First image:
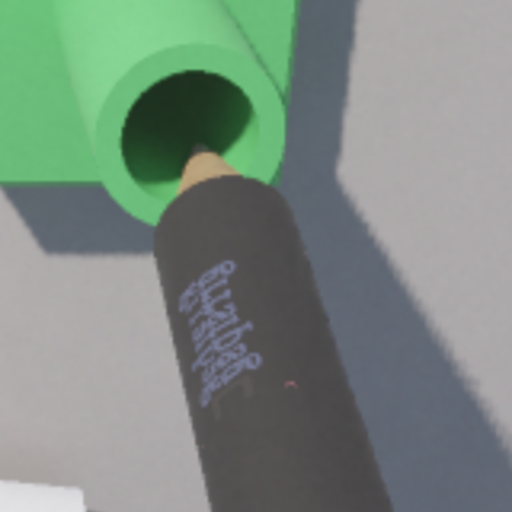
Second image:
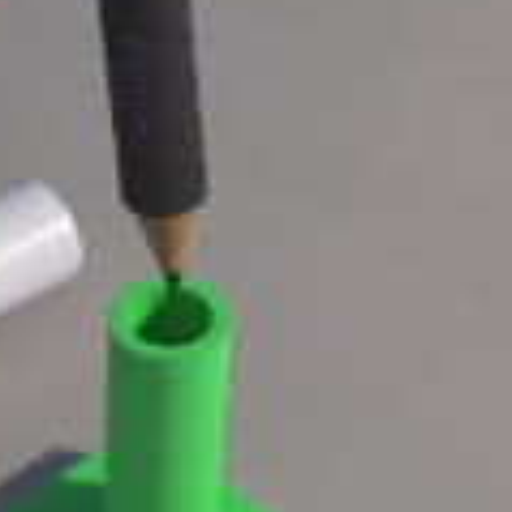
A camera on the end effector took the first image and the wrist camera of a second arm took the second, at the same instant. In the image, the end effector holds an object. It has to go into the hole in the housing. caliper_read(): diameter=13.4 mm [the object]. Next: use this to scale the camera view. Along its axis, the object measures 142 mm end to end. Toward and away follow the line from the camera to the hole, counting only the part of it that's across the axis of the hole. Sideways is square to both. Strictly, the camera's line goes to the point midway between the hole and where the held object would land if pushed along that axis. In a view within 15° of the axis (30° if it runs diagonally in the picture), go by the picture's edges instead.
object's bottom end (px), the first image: [199, 149]
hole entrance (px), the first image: [189, 138]
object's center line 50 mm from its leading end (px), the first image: [277, 429]
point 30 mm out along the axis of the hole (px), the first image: [234, 237]
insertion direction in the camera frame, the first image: [0.00, -0.50, 0.86]
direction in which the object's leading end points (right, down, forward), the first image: [0.00, -0.64, 0.77]
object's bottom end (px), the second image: [174, 289]
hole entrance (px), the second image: [169, 316]
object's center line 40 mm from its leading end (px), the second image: [151, 71]
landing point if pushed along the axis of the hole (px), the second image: [172, 318]
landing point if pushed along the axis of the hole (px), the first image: [190, 130]

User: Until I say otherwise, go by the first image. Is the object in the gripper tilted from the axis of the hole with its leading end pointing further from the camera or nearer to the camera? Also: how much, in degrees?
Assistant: nearer, 8 degrees

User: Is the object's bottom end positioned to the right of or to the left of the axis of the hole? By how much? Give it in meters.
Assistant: 0.000 m

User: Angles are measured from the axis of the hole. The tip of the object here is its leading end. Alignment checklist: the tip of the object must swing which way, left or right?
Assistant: left

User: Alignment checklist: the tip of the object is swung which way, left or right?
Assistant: right

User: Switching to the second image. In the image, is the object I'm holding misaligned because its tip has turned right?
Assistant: Yes

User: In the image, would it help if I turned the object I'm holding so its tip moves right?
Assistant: No
